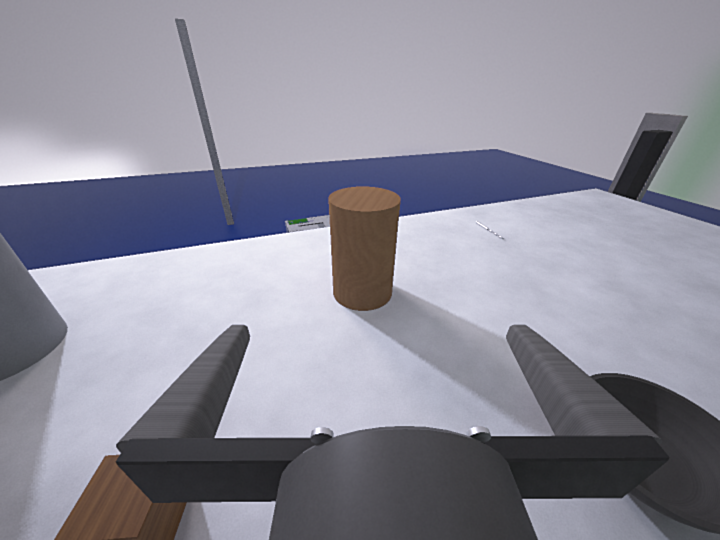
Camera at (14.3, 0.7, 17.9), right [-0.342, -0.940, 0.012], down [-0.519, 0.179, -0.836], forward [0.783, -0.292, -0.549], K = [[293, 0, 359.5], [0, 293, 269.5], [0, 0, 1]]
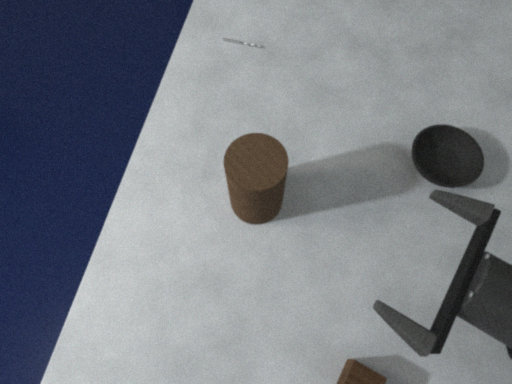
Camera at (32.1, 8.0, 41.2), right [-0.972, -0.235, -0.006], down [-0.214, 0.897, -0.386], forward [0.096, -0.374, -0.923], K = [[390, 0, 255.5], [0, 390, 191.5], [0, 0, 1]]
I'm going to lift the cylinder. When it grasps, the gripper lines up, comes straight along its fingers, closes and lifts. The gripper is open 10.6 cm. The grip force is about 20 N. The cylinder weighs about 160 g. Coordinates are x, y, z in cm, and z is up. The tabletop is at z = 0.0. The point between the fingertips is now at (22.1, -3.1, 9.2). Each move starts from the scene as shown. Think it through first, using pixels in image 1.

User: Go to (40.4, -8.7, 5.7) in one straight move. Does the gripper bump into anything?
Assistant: Path of the gripper's tip: (379, 331) to (357, 220)
Height above the table: 9.2 cm to 5.7 cm
After 16.9 cm, the body of the gripper hits the cylinder at (365, 264).
Answer: Yes.

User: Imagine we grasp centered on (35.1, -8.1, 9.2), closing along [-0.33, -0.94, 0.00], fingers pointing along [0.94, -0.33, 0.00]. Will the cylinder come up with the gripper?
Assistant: Open fingertips: (306, 205) and (437, 206)
Their height above the table: 9.2 cm
Way in: clear.
The fingers overlap it by 2.2 cm from their tips.
Width at the pads: 5.6 cm
Once gripped, the pads press on it about 15° from head-on.
Weight: about 160 g
Center of mass: (363, 249)
The pads can hold that.
Answer: Yes.

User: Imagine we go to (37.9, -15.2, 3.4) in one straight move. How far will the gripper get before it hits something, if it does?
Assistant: Path of the gripper's tip: (379, 331) to (422, 241)
Height above the table: 9.2 cm to 3.4 cm
After 13.3 cm, a finger hits the cylinder at (350, 260).
Answer: About 13.3 cm
